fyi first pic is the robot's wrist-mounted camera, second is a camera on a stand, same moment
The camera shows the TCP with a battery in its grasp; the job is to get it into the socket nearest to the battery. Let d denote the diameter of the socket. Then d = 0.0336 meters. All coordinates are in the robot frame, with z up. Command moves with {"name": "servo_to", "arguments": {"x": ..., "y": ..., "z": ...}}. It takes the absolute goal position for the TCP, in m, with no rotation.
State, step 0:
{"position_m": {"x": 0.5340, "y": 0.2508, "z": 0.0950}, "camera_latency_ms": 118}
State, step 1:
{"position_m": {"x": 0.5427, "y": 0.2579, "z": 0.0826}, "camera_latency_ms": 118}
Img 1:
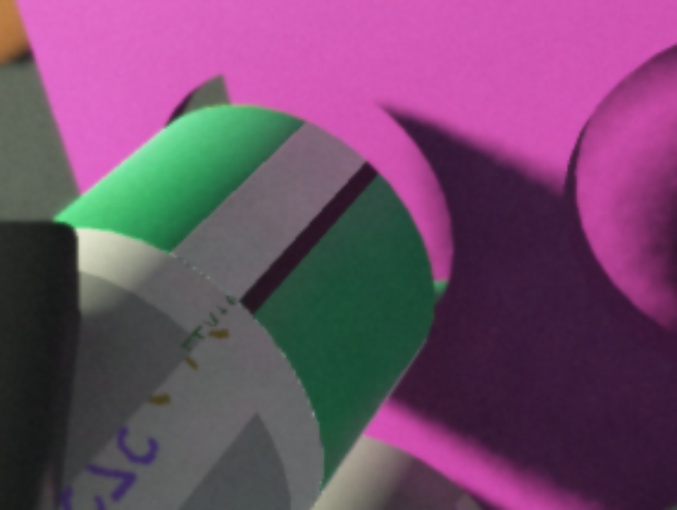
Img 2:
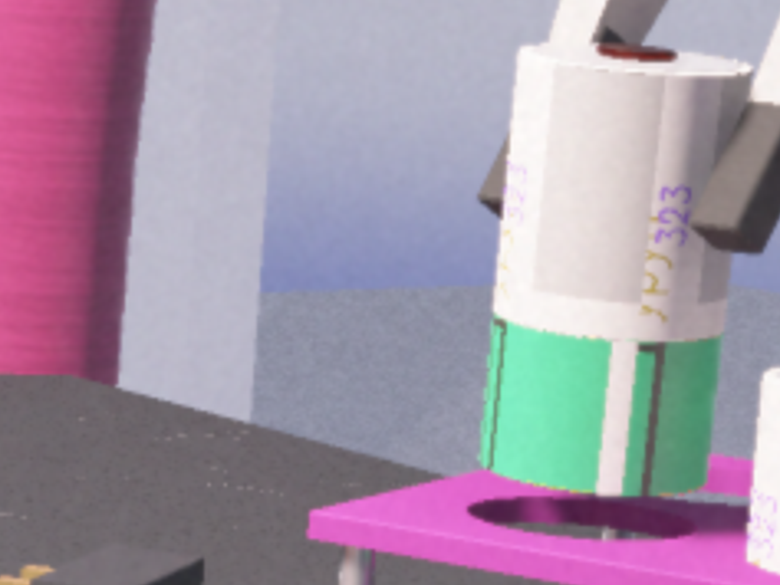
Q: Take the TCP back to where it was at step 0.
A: {"name": "servo_to", "arguments": {"x": 0.5340, "y": 0.2508, "z": 0.0950}}
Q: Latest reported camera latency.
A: 118 ms
